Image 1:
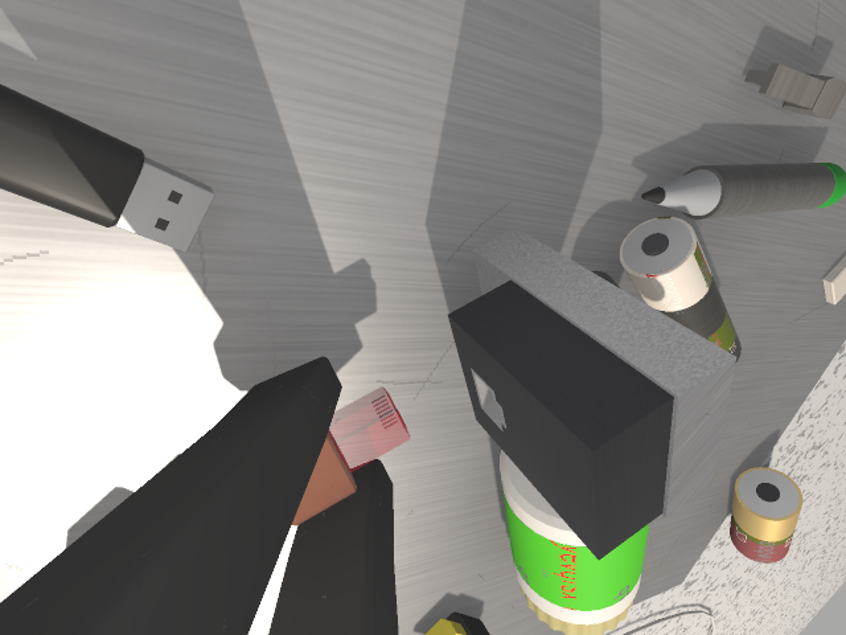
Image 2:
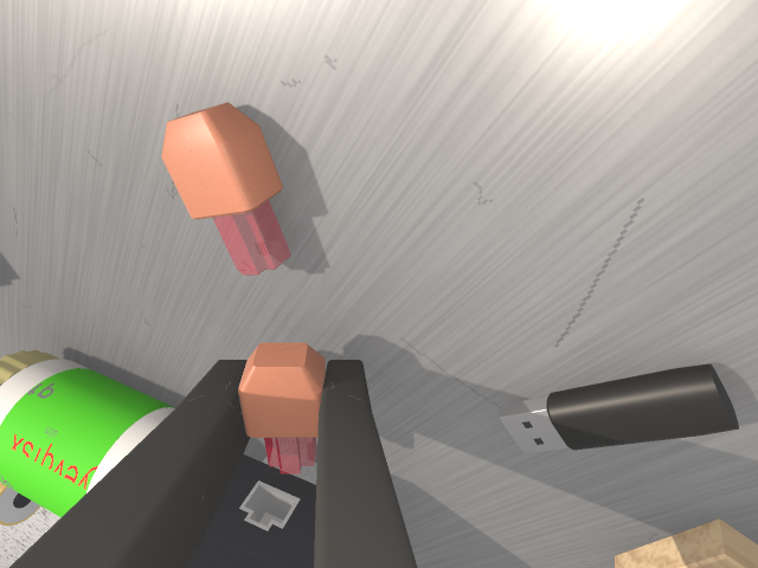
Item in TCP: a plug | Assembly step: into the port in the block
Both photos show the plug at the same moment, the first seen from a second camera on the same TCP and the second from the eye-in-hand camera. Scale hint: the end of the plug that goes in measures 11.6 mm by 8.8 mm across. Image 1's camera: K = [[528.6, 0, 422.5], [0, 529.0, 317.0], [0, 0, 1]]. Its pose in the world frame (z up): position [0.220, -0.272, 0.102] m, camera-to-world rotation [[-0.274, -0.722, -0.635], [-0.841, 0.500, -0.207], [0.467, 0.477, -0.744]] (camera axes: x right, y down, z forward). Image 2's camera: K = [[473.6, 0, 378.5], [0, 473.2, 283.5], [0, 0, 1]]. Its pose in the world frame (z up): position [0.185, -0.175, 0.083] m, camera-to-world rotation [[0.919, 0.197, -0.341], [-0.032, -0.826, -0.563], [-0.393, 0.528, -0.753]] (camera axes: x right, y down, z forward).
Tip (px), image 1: (396, 411)
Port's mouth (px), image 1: (487, 399)
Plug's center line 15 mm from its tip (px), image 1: (336, 445)
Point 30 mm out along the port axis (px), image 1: (374, 468)
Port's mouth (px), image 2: (270, 503)
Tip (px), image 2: (293, 456)
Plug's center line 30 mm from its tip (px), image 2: (283, 371)
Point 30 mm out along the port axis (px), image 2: (255, 437)
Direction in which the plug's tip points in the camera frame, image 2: [-0.02, 0.84, 0.54]
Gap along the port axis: 19.8 mm
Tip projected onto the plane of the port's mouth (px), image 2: (299, 498)
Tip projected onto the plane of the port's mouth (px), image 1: (470, 368)
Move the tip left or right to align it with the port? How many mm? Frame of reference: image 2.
Left, 8.3 mm
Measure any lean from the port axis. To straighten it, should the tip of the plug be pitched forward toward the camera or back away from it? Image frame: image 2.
The tip should be pitched back away from the camera.
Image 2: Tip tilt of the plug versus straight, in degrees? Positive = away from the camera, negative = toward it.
-2.4°
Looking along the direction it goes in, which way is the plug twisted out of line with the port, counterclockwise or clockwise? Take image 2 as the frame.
It's twisted 24.3° counterclockwise out of line.
